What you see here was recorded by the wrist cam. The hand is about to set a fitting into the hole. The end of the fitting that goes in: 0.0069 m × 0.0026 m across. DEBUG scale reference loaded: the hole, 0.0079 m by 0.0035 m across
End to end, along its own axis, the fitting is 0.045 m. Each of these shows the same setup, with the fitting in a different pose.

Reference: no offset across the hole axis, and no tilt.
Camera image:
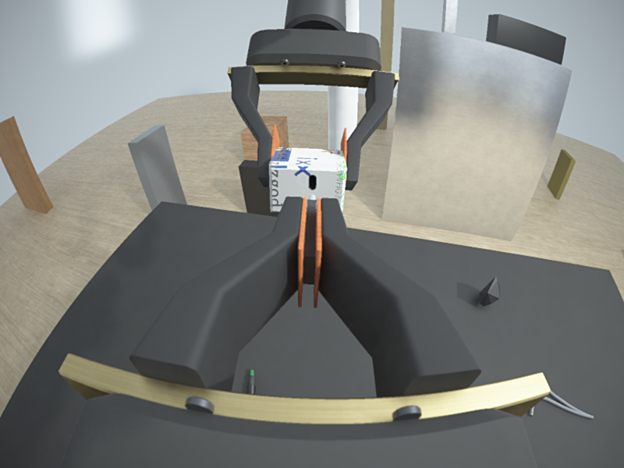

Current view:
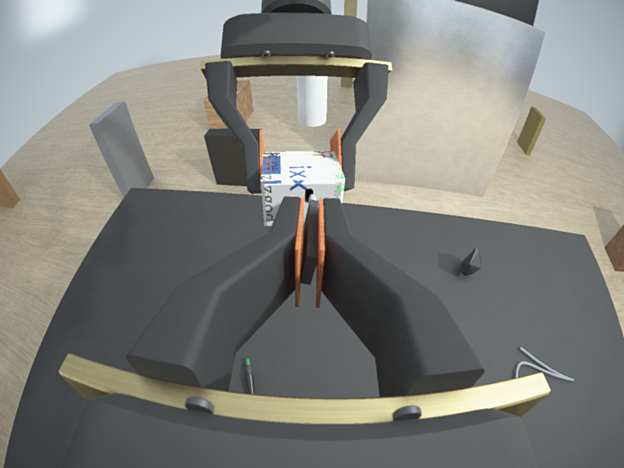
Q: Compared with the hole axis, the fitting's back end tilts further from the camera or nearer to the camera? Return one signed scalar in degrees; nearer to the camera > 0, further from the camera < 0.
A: 9.1
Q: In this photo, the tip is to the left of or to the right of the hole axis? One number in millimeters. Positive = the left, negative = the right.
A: -0.7
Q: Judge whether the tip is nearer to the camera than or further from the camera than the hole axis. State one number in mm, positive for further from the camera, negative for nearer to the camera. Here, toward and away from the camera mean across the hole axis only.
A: -2.7
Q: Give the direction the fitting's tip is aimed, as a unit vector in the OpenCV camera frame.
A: [0.02, -0.55, 0.83]

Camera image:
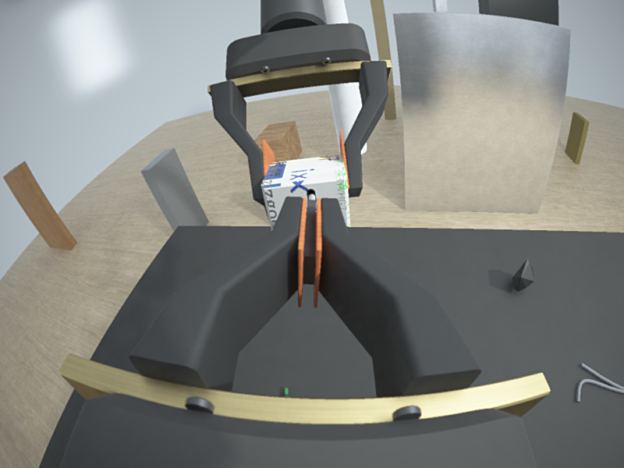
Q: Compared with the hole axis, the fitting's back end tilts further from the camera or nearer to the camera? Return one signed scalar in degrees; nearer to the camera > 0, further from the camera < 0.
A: 0.0
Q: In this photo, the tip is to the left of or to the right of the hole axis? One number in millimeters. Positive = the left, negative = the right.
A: -0.2
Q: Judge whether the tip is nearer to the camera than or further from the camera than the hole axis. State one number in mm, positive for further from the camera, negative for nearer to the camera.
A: 0.0
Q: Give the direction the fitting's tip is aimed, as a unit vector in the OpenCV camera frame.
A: [0.02, -0.55, 0.83]

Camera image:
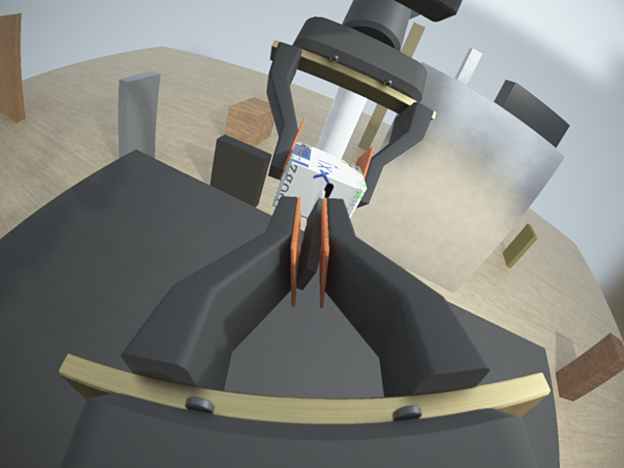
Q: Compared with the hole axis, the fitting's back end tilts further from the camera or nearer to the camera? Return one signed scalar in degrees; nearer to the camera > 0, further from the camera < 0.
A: -9.5
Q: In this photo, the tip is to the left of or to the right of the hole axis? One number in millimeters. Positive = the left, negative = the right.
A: 3.5
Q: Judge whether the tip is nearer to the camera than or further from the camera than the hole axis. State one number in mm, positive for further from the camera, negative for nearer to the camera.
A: -2.6
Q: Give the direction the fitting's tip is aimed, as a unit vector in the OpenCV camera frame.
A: [0.12, -0.67, 0.73]

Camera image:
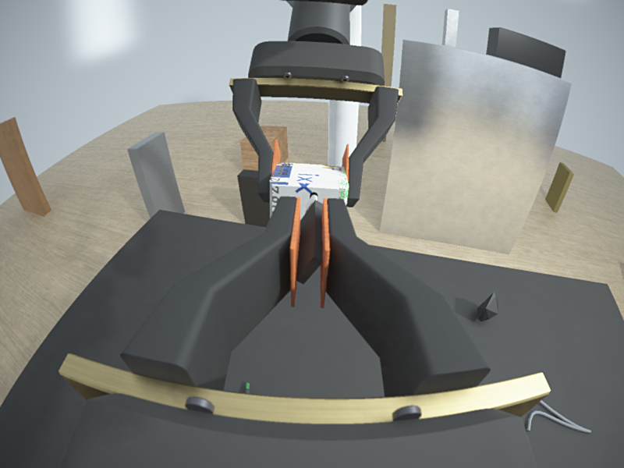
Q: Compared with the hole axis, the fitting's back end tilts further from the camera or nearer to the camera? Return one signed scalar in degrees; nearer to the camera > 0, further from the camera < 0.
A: -2.1
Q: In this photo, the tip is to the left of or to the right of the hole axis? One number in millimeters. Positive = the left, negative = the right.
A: 0.9
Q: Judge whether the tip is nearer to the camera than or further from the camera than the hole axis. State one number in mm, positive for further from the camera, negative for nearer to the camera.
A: -5.9
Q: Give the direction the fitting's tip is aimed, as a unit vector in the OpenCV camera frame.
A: [0.02, -0.55, 0.83]
